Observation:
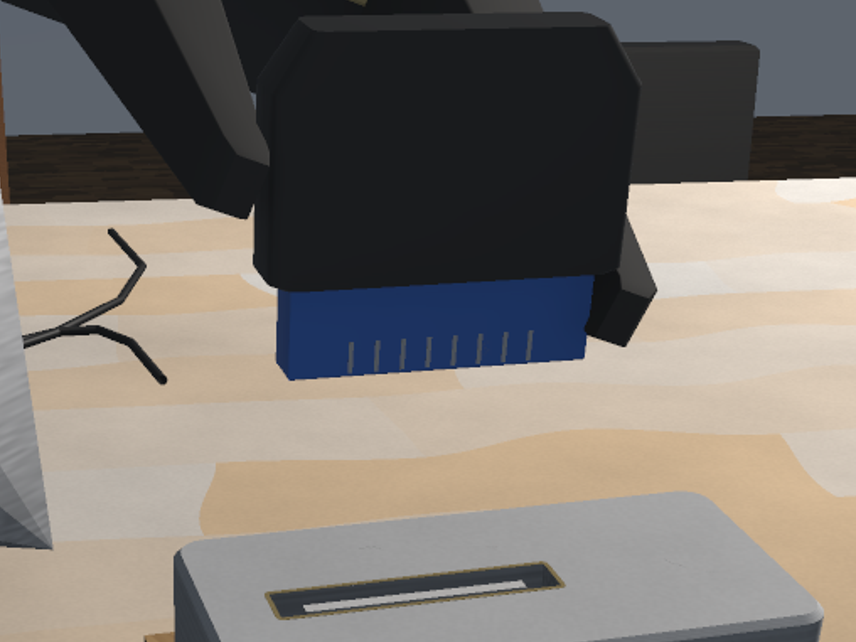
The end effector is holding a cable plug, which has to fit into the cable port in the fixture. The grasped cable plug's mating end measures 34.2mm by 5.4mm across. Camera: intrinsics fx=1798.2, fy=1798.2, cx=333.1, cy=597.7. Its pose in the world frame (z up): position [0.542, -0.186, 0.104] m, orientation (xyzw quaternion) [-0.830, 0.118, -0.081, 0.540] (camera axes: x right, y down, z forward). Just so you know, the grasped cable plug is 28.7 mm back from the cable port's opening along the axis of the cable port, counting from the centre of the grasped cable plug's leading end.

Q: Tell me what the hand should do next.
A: It's lined up and straight, so slide it straight in.

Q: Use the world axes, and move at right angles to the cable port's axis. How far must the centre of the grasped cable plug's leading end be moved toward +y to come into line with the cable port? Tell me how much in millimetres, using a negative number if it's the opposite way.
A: -0.1

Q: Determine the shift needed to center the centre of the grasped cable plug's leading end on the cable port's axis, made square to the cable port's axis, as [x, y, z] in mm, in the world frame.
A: [-0.1, -0.1, 0.0]

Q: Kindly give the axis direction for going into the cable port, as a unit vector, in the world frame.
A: [0.00, 0.10, -1.00]
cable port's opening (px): [416, 590]
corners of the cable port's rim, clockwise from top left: [268, 594], [543, 563], [561, 585], [281, 618]
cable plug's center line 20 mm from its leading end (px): [444, 182]
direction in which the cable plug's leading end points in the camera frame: [-0.04, 0.87, 0.48]
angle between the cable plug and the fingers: 83.5°
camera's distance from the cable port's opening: 21.2 cm
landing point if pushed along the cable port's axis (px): [417, 589]
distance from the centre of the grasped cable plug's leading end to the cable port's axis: 0.1 mm
